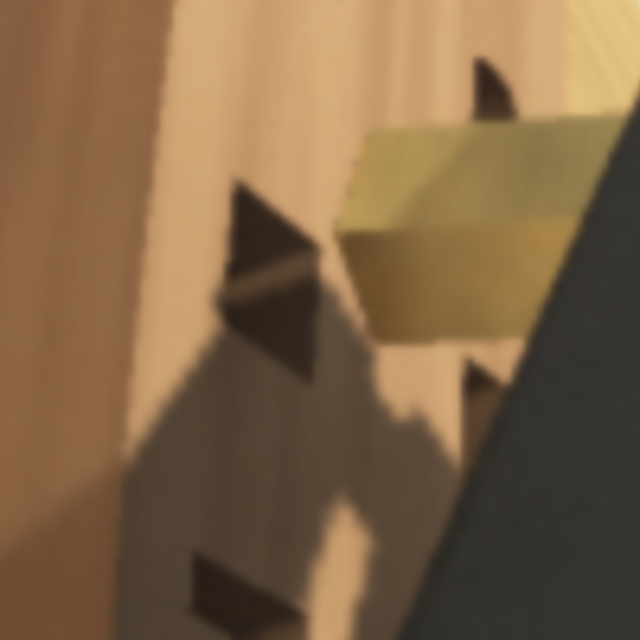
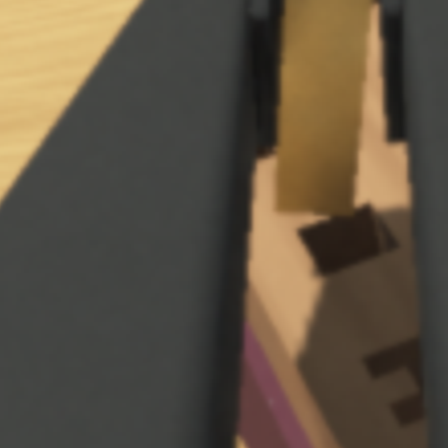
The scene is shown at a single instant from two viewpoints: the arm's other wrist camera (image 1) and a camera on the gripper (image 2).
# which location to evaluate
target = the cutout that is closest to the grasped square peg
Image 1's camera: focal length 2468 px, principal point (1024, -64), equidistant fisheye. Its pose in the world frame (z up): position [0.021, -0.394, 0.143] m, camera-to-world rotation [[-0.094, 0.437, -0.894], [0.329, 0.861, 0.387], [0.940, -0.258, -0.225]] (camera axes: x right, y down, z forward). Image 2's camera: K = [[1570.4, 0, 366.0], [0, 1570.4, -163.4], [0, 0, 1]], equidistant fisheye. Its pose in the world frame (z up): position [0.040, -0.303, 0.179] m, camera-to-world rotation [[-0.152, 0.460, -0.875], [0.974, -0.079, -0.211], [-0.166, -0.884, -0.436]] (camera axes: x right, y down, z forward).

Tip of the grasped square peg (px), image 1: (367, 238)
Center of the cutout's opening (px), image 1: (273, 282)
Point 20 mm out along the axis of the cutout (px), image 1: (596, 201)
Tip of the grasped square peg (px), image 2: (313, 192)
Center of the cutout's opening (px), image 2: (346, 238)
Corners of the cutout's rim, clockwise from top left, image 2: (294, 229), (370, 201), (400, 247), (322, 277)
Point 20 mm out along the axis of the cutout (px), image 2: (311, 86)
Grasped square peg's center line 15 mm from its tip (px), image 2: (322, 70)
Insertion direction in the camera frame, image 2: [0.17, 0.88, 0.44]
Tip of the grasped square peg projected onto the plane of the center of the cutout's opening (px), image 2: (327, 247)
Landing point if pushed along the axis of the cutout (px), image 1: (249, 267)
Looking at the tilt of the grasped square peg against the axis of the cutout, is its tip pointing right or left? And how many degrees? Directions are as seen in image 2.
Left, 14°
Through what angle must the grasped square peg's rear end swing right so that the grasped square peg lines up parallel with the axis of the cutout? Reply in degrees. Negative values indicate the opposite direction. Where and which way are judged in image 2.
-14
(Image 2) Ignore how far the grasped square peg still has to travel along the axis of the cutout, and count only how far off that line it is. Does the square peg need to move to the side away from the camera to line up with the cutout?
Yes
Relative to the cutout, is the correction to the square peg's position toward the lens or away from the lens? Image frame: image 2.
Away from the lens
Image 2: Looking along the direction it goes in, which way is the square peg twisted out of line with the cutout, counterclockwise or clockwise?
It's twisted 20° clockwise out of line.
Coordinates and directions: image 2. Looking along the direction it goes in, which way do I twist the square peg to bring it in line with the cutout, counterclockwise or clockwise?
Twist it 20° counterclockwise.
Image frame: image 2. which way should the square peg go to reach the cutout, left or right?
right
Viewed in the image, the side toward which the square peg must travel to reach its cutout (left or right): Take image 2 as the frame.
Right
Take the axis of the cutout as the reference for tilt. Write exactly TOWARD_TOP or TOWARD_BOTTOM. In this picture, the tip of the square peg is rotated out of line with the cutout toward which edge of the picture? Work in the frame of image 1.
TOWARD_TOP
